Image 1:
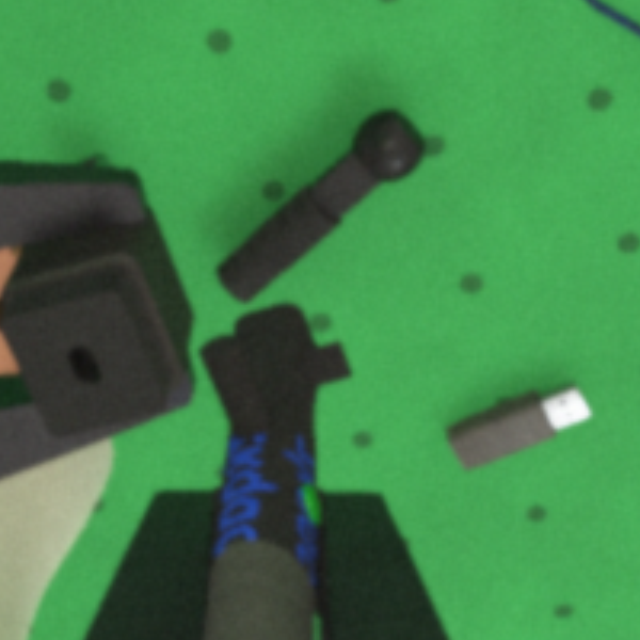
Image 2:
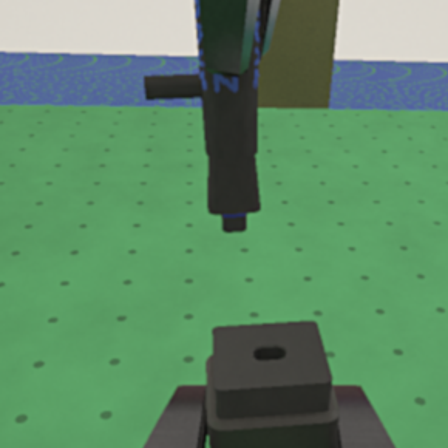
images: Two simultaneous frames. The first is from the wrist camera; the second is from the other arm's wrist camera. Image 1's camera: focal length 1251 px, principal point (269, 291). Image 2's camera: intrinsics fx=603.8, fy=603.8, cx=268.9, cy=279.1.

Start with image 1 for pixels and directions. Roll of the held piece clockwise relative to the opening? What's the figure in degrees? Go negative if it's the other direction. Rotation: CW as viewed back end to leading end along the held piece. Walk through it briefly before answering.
Across its leading end, its midline runs from (269, 324) to (290, 318)
Matched to the opening, that would run from (268, 324) to (290, 318)
So it's rolled about 2° counterclockwise
Answer: -2
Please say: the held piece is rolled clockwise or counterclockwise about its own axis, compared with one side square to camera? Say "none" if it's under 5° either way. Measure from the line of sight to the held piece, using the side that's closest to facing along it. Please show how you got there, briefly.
Across its leading end, its midline runs from (269, 324) to (290, 318)
Square to the camera, that would run from (268, 320) to (291, 322)
So it's rolled about 22° counterclockwise
Answer: counterclockwise
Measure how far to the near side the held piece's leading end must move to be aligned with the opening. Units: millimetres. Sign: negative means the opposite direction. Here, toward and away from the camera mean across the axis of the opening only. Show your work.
Image 1: leading end at (279, 321), opening at (83, 367)
Image 2: leading end at (234, 229), opening at (269, 352)
Let g be the gap along the axis, d the offset away from image 1's camera, and s the offset to the right in image 1
s ≈ 22.0 mm
In image 1 it looks -11.5 mm out along the axis: 0.55 g + 0.83 d - 0.1 s = -11.5
In image 2 it looks 23.8 mm out along the axis: 0.77 g - 0.25 d + 0.58 s = 23.8
Solving: g = 8.8 mm, d = -17.0 mm
Answer: -17.0
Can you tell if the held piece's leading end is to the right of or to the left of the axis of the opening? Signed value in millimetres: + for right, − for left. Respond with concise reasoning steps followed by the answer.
Leading end at (279, 321), opening at (83, 367)
Gap along the axis ≈ 8.6 mm
Pushed straight in, it lands at (282, 286)
Its miss has a component of 178.3 px right
Scale that way ≈ 8.1 px/mm
Offset = 178.3 / 8.1 = 22.0 mm
Answer: +22.0
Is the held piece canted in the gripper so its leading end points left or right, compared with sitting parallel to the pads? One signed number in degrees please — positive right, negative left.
+2
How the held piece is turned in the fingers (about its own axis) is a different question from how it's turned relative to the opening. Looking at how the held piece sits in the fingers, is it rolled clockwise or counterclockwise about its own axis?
counterclockwise
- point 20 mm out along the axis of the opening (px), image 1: (53, 461)
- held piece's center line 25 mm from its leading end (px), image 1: (271, 449)
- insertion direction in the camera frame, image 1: [0.04, -0.48, 0.88]
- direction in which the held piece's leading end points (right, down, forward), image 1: [0.04, -0.48, 0.88]
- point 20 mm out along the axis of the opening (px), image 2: (269, 247)
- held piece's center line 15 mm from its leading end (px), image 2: (231, 156)
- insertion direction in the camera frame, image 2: [0.00, 0.84, 0.54]
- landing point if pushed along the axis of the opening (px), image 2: (235, 267)
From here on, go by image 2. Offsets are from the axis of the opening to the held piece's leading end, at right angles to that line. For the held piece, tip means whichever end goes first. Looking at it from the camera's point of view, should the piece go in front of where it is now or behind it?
front
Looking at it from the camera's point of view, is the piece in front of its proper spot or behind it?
behind
